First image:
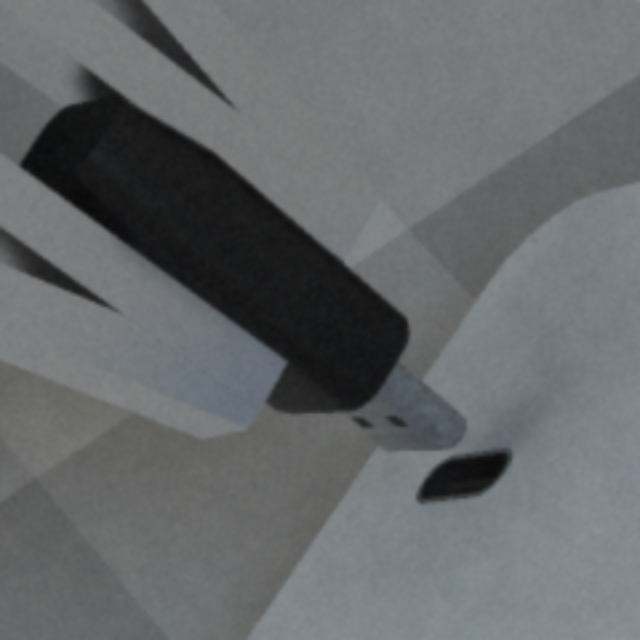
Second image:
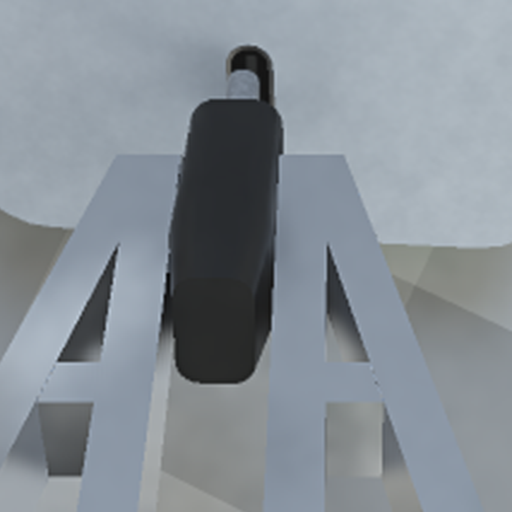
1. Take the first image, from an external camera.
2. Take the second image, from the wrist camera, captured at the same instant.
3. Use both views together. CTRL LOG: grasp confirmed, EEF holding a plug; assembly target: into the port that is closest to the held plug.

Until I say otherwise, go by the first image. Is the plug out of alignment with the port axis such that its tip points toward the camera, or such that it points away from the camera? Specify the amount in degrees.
away, 6 deg
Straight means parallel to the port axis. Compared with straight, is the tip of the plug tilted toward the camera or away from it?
The tip is tilted 6° away from the camera.
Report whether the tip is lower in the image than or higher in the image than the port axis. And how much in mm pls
higher, 0.3 mm
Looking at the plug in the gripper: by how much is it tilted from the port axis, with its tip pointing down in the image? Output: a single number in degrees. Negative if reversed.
-2
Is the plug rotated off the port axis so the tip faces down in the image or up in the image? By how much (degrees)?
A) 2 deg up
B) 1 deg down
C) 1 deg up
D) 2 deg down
A
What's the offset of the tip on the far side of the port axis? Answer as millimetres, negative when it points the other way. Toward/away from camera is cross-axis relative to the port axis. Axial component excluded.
-0.6
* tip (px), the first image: (426, 436)
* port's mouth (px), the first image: (464, 476)
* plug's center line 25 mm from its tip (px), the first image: (125, 184)
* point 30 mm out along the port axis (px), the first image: (107, 148)
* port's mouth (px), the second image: (251, 96)
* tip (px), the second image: (244, 115)
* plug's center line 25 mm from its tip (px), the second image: (219, 294)
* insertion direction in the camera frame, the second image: [0.10, -0.61, 0.79]
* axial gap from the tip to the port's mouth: 3.8 mm
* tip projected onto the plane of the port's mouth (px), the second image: (251, 89)
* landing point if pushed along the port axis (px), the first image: (469, 475)
